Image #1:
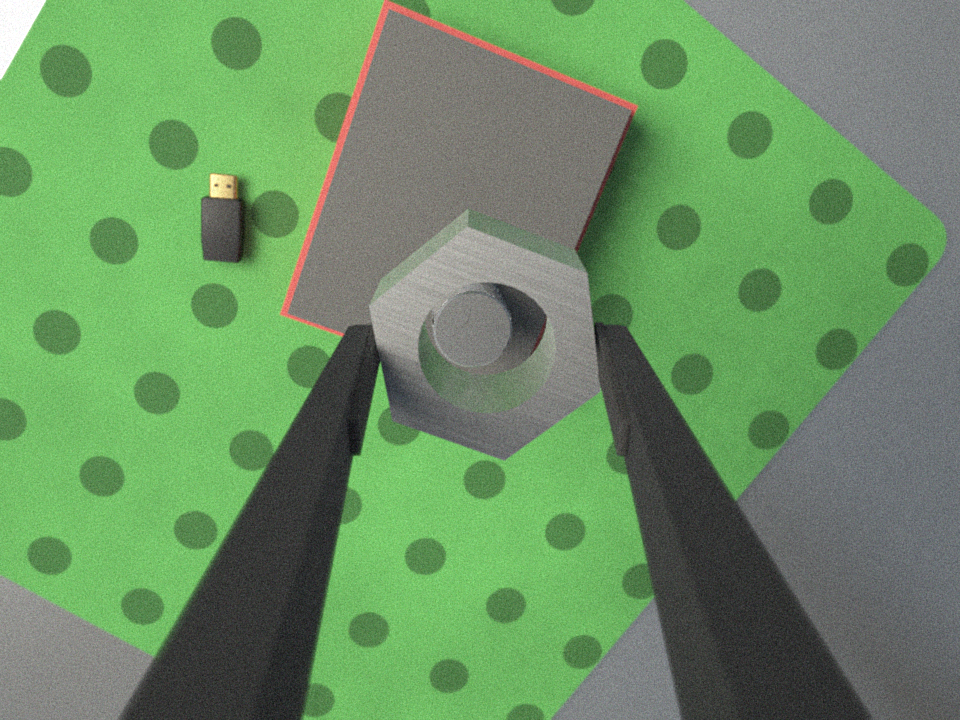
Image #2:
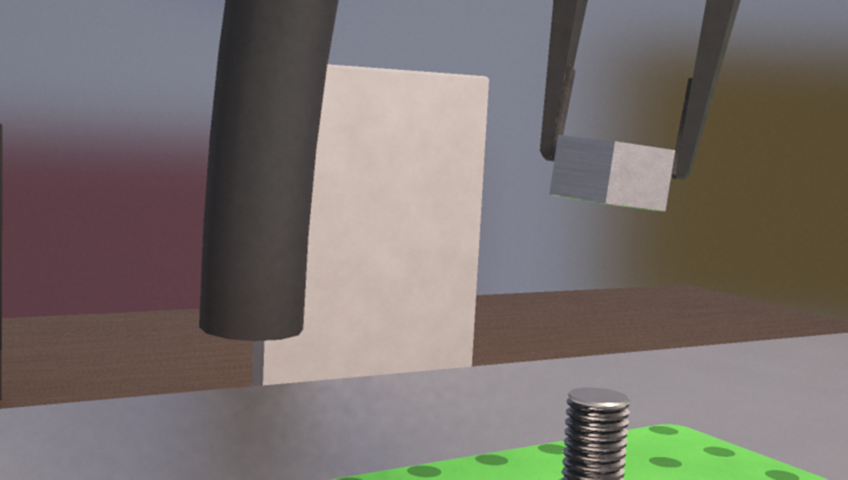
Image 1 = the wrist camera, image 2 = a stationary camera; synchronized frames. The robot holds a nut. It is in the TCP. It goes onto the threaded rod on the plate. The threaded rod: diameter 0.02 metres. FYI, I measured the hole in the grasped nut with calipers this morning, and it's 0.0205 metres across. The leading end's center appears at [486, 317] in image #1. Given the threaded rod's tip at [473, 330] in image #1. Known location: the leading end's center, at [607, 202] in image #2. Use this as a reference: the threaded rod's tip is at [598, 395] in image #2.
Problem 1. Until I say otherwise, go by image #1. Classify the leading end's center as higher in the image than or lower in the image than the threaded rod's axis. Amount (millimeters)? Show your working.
Leading end at [486, 317], threaded rod at [473, 330]
Gap along the axis ≈ 61.0 mm
Pushed straight on, it lands at [466, 259]
Its miss has a component of 70.3 px up in the image
Scale that way ≈ 4.08 px/mm
Offset = 70.3 / 4.08 = 17.2 mm
Answer: higher, 17.2 mm
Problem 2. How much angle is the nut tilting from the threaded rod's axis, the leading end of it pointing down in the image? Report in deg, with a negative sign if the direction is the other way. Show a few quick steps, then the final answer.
Leading end at [486, 317]
10 mm back along its center line: [486, 335]
If it were straight, that would be at [490, 331]
The difference has a component of 3.5 px down in the image
At about 6.2 px/mm, that's 3.5 / 6.2 = 0.6 mm
Its back end leans asin(0.6 / 10) = 3° that way, so its leading end points up in the image
Answer: -3
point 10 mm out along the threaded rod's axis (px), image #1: [475, 340]
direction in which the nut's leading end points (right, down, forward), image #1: [0.00, -0.33, 0.94]
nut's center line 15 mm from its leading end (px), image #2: [615, 150]
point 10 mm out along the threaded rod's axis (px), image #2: [601, 363]
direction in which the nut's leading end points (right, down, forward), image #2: [-0.14, 0.99, 0.09]
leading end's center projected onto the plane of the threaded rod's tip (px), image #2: [592, 409]
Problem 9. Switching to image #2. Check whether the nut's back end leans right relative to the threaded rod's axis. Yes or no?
yes
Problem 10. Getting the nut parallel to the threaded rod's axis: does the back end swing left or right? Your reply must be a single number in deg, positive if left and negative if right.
4
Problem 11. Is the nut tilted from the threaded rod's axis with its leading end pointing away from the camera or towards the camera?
towards
